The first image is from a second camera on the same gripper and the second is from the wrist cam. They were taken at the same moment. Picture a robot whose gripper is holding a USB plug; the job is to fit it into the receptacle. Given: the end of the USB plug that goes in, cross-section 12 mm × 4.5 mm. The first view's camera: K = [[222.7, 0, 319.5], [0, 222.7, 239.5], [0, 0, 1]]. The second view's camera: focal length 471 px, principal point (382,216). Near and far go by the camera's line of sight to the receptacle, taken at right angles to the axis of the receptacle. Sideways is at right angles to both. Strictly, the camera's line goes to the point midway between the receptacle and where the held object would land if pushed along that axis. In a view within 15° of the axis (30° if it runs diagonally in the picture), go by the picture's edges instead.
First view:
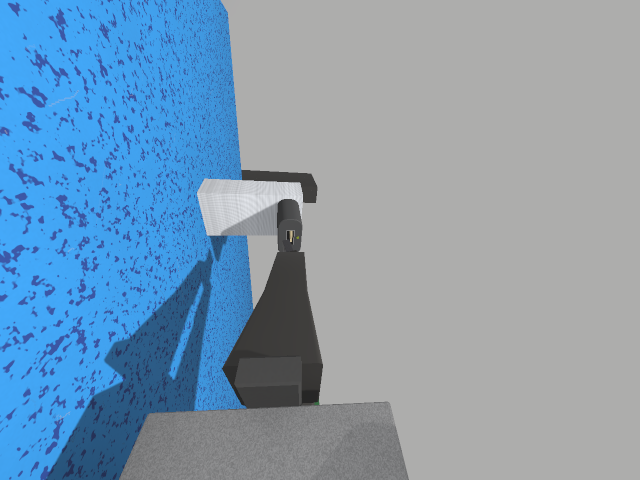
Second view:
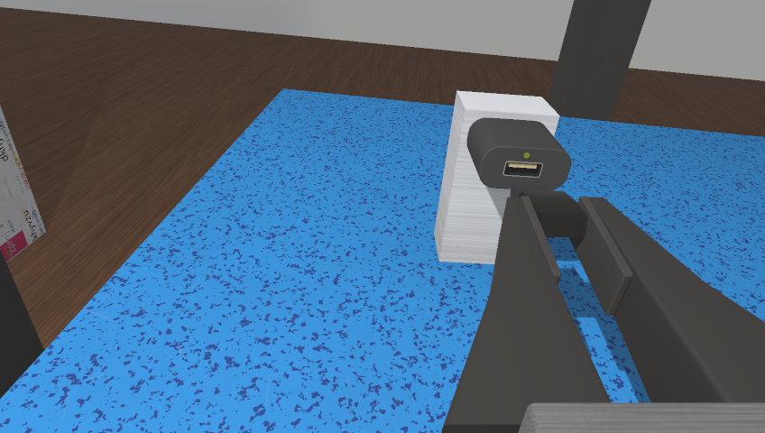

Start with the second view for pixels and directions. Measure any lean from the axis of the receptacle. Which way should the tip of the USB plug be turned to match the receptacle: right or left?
Right
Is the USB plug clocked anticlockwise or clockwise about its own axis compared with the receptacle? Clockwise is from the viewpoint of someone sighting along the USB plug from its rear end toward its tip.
Anticlockwise
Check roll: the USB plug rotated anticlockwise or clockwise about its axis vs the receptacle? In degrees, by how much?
4° anticlockwise
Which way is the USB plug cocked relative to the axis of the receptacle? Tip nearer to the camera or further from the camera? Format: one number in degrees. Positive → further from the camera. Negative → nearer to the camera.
9
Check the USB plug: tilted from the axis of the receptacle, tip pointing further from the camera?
Yes
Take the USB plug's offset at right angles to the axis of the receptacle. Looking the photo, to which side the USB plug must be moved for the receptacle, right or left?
Right
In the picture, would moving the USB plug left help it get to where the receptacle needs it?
No
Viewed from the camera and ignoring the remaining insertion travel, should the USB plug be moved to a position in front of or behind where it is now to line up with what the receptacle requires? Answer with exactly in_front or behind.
in_front
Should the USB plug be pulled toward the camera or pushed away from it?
pulled
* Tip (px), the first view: (286,246)
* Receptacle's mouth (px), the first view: (290,237)
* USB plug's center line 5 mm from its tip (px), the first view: (287,251)
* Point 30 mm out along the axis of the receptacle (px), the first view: (293,268)
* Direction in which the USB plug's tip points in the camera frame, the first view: [-0.35, -0.62, 0.71]
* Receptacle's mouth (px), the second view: (522,169)
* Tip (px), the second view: (528,191)
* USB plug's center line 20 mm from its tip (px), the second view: (549,212)
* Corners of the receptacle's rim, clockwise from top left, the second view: (506,161), (542,163), (538,176), (503,174)
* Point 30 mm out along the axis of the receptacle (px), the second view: (549,214)
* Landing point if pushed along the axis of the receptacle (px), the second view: (520,177)
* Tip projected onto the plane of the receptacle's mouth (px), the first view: (285,237)
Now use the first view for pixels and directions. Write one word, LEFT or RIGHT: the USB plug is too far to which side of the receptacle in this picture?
LEFT
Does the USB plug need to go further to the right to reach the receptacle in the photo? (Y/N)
Y
